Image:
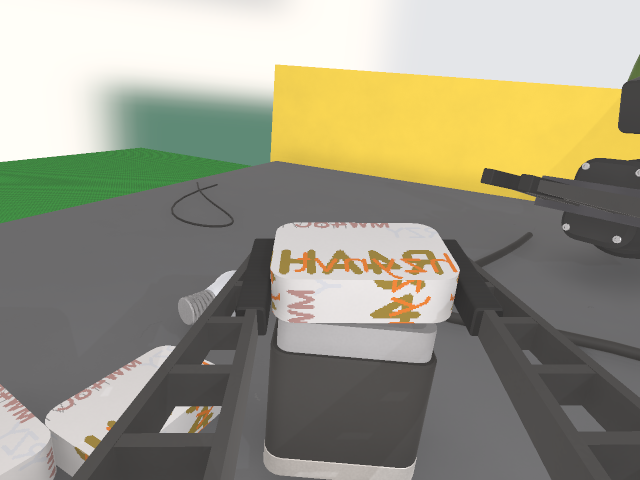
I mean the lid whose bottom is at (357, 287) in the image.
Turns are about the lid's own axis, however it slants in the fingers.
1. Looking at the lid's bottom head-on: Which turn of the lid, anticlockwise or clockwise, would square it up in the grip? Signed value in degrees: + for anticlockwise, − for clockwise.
0
